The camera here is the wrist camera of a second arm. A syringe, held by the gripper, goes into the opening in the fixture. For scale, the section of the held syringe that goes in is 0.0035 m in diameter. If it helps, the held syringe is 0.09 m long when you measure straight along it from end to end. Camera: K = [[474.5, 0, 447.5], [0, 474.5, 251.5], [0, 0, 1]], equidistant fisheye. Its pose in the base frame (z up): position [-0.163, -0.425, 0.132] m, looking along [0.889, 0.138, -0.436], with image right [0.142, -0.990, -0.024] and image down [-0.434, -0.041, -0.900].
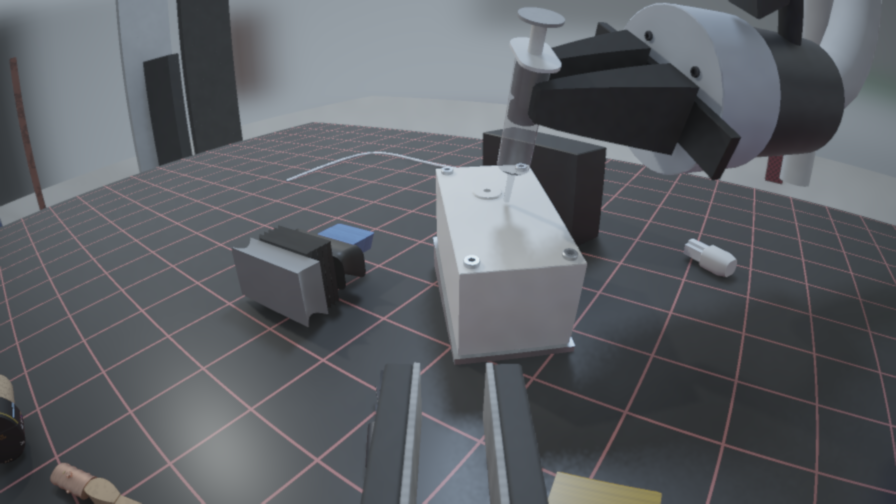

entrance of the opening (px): (487, 190)
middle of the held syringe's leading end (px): (506, 200)
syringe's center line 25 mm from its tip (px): (514, 157)
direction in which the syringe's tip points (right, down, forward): [-0.07, 0.66, 0.75]
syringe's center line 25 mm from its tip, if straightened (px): (509, 150)
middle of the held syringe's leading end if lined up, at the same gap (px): (487, 189)
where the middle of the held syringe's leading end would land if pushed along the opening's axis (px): (506, 201)
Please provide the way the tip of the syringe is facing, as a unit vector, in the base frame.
[0.37, 0.14, -0.92]
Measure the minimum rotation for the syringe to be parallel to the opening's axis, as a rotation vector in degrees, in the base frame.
[-6, 12, 0]
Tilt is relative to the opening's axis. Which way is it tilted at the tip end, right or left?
left
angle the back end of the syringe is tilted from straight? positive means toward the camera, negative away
+12°
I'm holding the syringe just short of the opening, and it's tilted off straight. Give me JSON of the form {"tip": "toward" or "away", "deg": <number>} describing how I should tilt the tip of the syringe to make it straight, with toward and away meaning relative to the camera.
{"tip": "toward", "deg": 12}
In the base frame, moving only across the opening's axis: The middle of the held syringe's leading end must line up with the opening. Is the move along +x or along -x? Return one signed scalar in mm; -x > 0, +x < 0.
-9.3
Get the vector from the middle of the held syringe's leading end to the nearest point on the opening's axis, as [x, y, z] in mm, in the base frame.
[9.3, 9.5, 1.9]
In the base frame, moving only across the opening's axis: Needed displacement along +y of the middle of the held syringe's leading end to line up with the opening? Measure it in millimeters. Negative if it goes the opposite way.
+9.5
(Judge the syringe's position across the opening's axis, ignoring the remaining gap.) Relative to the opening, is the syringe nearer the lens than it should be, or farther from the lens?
Nearer
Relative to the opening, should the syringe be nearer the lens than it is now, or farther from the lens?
Farther
